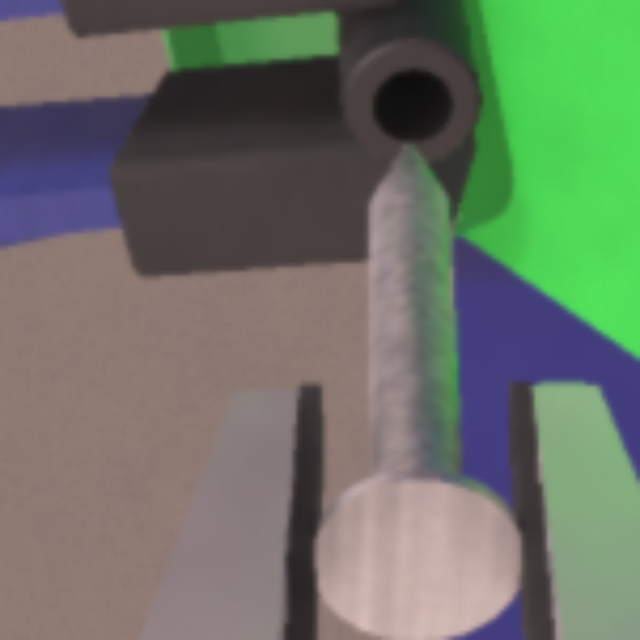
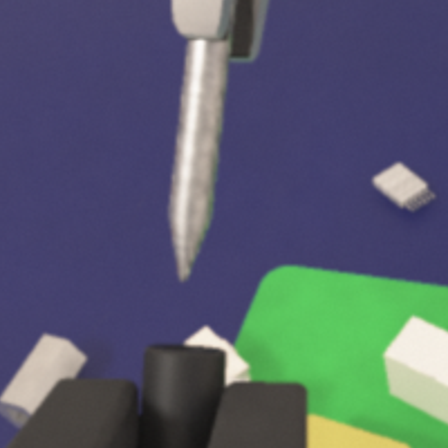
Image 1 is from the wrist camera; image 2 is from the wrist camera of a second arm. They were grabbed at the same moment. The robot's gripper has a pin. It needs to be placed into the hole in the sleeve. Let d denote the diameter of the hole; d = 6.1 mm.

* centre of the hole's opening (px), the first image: [412, 106]
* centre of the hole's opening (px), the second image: [186, 348]
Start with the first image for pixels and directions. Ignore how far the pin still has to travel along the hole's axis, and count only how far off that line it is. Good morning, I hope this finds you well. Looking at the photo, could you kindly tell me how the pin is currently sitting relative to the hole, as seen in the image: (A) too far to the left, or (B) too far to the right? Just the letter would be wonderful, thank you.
A
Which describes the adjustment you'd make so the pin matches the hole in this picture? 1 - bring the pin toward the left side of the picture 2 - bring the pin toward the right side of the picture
2
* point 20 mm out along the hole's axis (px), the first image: [430, 237]
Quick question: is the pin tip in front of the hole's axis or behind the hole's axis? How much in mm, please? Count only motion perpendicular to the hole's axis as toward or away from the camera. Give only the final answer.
1.0 mm in front
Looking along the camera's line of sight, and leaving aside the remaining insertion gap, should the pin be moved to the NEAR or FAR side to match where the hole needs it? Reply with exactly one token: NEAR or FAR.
FAR
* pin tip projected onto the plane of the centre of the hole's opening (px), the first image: [402, 95]
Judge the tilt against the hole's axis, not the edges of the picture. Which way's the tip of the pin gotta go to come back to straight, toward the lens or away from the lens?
Away
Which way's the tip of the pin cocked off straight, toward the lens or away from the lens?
Toward
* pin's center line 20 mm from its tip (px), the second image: [200, 124]
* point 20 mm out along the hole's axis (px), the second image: [197, 192]
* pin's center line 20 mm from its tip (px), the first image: [412, 306]
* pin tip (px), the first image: [408, 148]
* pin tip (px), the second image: [182, 280]
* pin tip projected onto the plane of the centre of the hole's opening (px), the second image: [178, 348]
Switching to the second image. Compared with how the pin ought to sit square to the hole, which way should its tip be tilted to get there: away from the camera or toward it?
Toward it
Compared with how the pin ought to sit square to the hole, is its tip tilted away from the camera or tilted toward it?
Away from the camera
